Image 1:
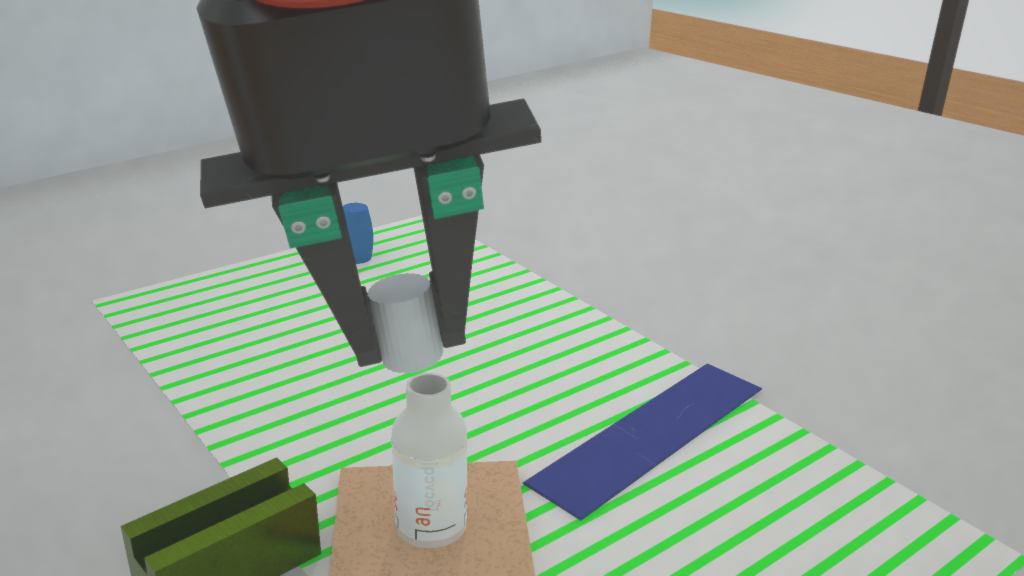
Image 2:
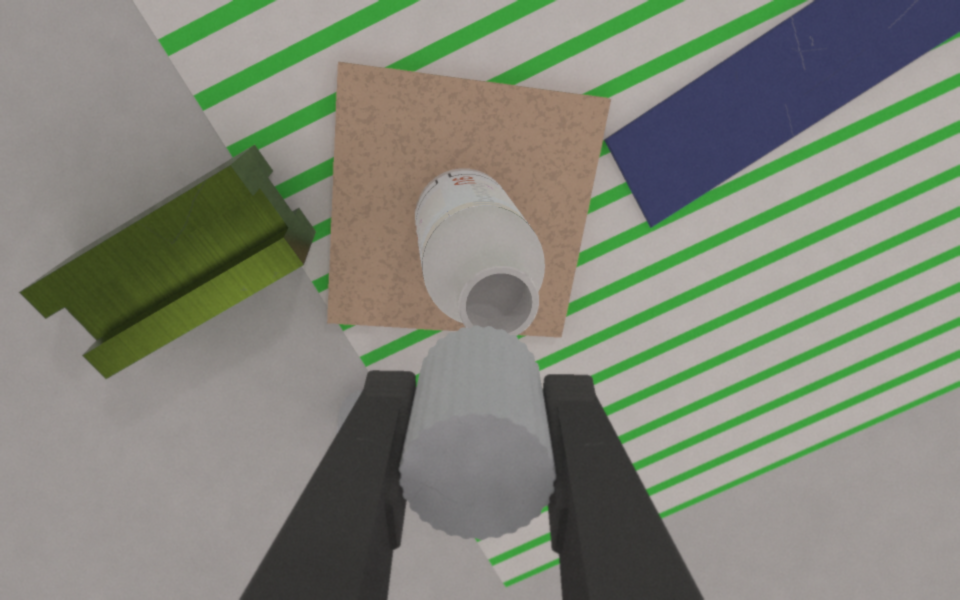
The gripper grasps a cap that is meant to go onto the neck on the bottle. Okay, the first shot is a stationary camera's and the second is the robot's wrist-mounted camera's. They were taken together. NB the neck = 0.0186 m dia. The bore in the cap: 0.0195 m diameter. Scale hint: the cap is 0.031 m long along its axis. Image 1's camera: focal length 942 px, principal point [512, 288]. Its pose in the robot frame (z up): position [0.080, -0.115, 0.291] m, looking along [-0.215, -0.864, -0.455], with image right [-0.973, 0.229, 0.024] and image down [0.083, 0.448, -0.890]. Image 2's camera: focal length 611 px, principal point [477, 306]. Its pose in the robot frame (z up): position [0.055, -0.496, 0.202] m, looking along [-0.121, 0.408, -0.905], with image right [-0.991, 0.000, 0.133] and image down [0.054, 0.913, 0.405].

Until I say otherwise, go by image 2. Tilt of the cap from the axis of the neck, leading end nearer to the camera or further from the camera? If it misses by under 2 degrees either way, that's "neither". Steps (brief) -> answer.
Leading end at [479, 380]
30 mm back along its center line: [477, 476]
If it were straight, that would be at [505, 478]
The difference has a component of 9.3 px nearer to the camera
At about 5.05 px/mm, that's 9.3 / 5.05 = 1.8 mm
Its tail end leans asin(1.8 / 30) = 3° that way, so its leading end points further from the camera
Answer: further
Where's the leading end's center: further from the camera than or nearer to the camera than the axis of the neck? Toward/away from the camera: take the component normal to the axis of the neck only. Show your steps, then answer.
Image 2: leading end at [479, 380], neck at [499, 304]
Image 1: leading end at [413, 356], neck at [428, 384]
Let g be the gap along the axis, d the offset away from image 2's camera, and s the offset to the right in image 2
s ≈ -9.0 mm
In image 2 it looks 12.5 mm out along the axis: 0.44 g + 0.9 d + 0.07 s = 12.5
In image 1 it looks 11.3 mm out along the axis: 0.84 g - 0.49 d + 0.23 s = 11.3
Solving: g = 19.0 mm, d = 5.3 mm
Answer: further
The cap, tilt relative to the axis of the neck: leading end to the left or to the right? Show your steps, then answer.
Leading end at [479, 380]
30 mm back along its center line: [477, 476]
If it were straight, that would be at [505, 478]
The difference has a component of 26.4 px to the left
At about 6.41 px/mm, that's 26.4 / 6.41 = 4.1 mm
Its tail end leans asin(4.1 / 30) = 8° that way, so its leading end points to the right
Answer: right
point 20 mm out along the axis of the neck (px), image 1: [427, 342]
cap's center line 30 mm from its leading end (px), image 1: [399, 289]
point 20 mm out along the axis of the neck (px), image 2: [516, 346]
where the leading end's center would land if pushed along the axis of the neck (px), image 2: [468, 337]
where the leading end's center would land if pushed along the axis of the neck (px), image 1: [414, 396]
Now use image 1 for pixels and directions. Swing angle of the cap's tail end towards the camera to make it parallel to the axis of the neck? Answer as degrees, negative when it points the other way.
0
